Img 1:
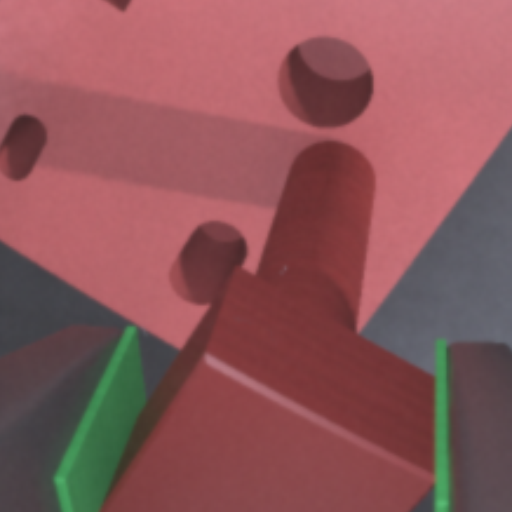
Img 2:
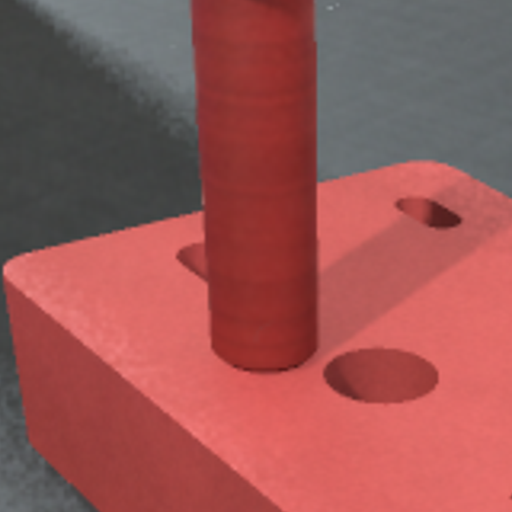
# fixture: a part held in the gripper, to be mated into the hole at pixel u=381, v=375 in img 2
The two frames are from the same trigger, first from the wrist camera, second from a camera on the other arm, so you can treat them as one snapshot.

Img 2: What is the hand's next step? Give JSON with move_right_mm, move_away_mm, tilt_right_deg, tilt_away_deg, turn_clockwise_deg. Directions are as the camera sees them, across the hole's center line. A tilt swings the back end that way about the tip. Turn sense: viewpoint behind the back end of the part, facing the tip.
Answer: {"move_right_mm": 14.1, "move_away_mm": -5.2, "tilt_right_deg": 0, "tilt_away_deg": 0, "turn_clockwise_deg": 0}
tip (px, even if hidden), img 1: (332, 179)
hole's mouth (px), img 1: (325, 83)
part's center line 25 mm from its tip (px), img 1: (314, 257)
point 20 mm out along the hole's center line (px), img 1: (309, 132)
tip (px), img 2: (265, 351)
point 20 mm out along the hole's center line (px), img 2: (384, 212)
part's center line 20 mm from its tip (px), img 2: (259, 189)
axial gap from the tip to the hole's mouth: 0 mm
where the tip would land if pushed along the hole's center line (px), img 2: (265, 352)
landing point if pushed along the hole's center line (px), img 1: (332, 178)
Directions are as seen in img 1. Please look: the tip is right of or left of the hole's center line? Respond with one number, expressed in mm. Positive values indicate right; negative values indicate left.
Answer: 5
